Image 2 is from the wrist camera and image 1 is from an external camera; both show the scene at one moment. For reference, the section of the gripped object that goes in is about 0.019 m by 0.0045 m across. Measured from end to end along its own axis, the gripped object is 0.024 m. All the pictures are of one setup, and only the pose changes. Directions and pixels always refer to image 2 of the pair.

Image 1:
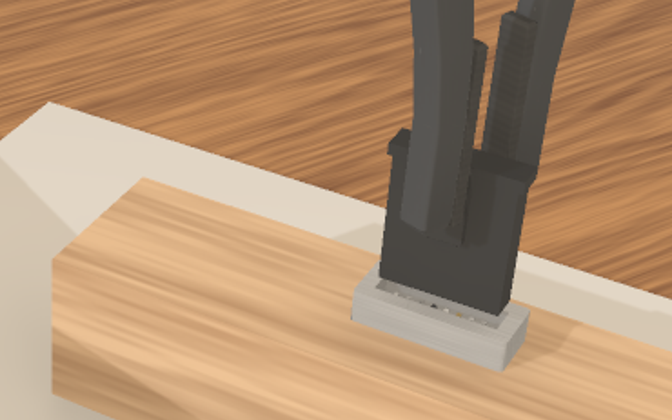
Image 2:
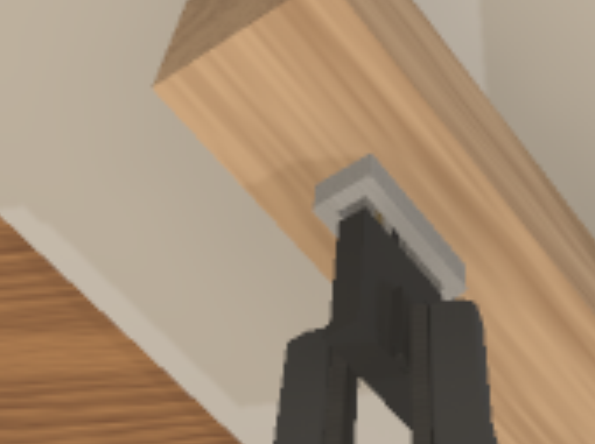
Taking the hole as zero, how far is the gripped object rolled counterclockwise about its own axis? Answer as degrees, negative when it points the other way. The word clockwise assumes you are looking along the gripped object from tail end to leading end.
0
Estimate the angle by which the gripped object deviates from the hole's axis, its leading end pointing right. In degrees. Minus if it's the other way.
0
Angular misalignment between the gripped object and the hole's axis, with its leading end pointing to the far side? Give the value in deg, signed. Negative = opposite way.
0
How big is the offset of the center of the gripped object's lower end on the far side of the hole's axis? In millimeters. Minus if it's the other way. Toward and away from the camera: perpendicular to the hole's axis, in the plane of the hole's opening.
-0.2
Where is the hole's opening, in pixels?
(391, 250)
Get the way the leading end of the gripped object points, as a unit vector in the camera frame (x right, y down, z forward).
[-0.01, -0.47, 0.88]

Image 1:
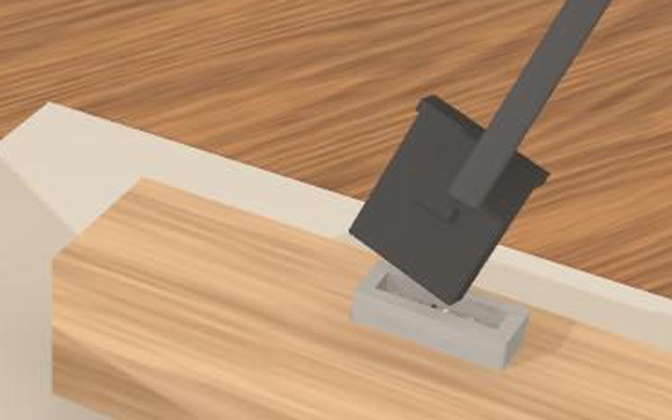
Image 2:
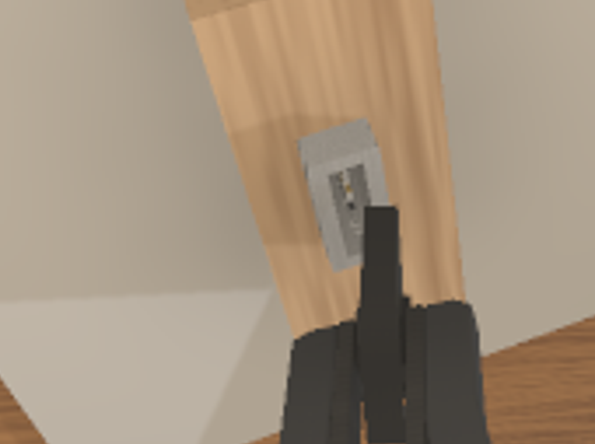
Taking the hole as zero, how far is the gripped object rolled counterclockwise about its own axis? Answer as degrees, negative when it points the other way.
-6
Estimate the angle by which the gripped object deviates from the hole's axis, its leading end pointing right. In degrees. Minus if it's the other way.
14
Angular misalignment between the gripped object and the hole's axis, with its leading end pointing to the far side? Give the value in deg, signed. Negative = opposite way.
20
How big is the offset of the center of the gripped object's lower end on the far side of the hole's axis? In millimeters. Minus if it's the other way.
6.0
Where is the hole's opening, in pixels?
(355, 212)
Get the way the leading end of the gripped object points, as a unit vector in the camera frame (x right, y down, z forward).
[-0.01, -0.47, 0.88]

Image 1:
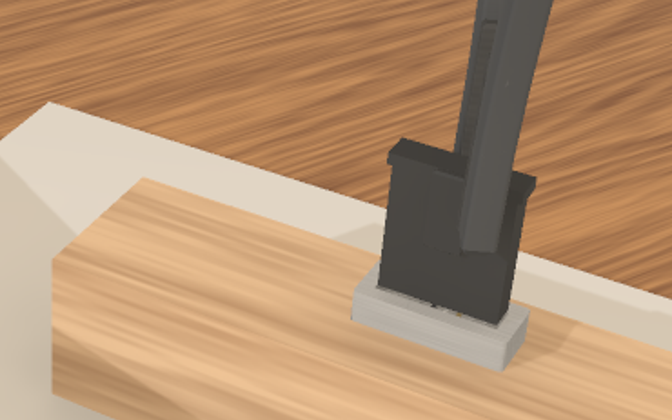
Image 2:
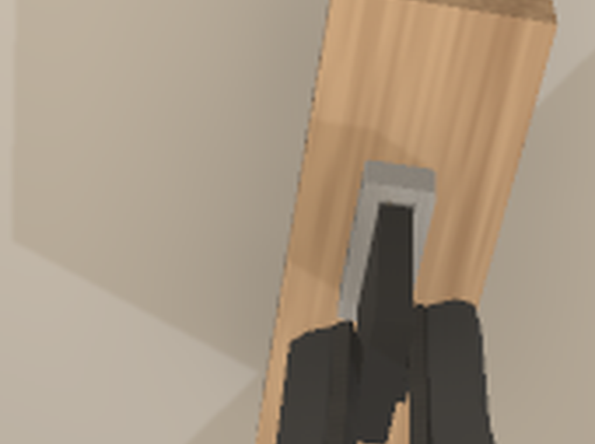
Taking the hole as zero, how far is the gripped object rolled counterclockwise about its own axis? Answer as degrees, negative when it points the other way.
0
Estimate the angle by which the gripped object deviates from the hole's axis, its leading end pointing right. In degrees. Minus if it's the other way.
0
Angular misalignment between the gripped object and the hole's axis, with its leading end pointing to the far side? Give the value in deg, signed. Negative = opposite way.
0
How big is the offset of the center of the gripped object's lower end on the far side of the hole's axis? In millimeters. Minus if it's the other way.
-0.1
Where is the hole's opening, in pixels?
(385, 257)
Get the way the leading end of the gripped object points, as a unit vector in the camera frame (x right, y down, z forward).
[-0.01, -0.49, 0.87]

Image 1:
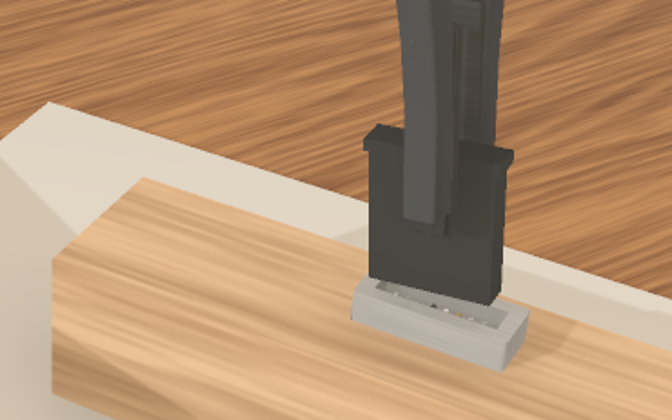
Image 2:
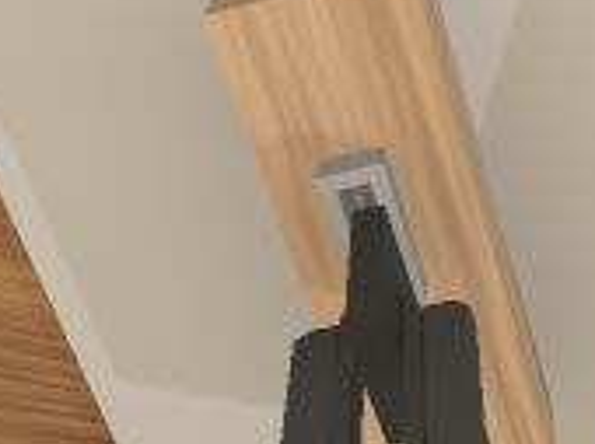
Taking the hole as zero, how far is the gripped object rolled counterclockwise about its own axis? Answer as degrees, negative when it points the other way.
0
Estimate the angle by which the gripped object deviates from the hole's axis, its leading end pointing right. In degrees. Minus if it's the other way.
-1
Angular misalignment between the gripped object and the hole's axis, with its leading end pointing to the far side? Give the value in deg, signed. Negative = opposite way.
-6
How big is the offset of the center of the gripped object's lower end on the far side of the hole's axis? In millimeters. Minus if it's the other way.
0.0
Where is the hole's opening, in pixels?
(372, 244)
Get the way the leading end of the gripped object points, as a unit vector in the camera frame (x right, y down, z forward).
[-0.01, -0.47, 0.88]

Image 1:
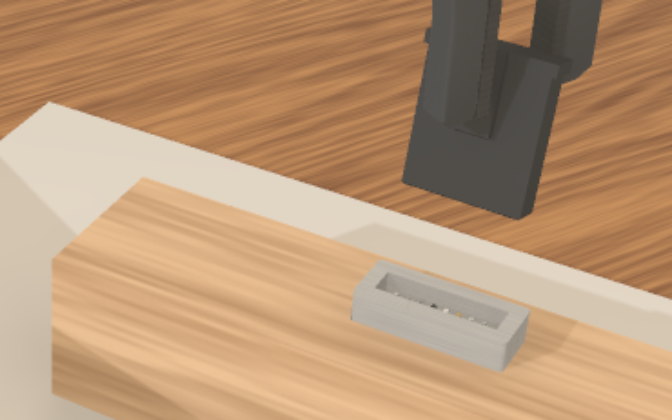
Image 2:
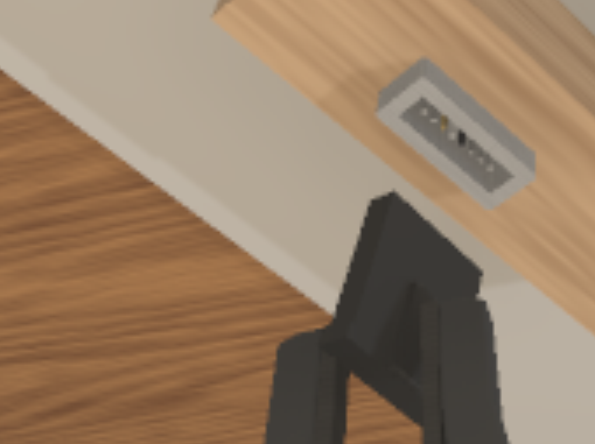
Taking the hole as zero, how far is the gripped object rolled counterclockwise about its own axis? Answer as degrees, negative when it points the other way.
-5
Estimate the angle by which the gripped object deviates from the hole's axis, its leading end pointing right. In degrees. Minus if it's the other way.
9
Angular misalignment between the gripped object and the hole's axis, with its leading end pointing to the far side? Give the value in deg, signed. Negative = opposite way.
-11
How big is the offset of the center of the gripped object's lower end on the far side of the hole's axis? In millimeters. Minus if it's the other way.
4.1
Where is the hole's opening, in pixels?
(457, 146)
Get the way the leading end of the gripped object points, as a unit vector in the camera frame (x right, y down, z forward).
[0.21, -0.67, 0.72]

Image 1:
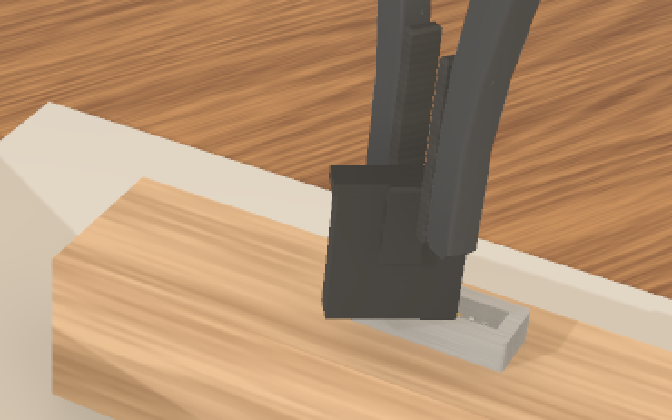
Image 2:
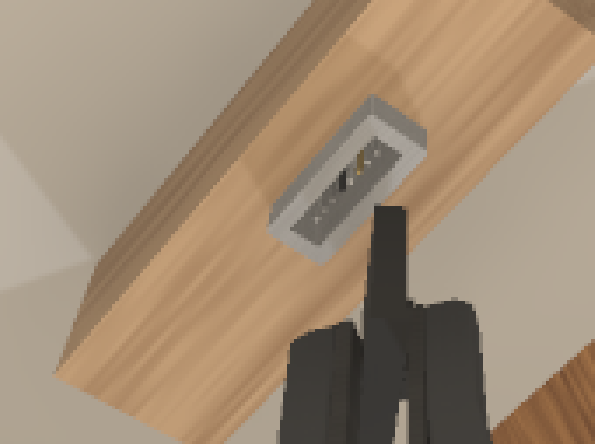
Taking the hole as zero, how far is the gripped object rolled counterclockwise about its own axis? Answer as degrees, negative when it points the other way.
32
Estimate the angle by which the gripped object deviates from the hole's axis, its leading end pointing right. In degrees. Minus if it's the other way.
0
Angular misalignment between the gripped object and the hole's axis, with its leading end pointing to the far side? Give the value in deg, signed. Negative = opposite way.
0
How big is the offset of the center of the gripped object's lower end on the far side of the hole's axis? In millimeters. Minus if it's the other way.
9.3
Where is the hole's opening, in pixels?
(345, 193)
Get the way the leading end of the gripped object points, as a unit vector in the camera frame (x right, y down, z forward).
[-0.01, -0.47, 0.88]
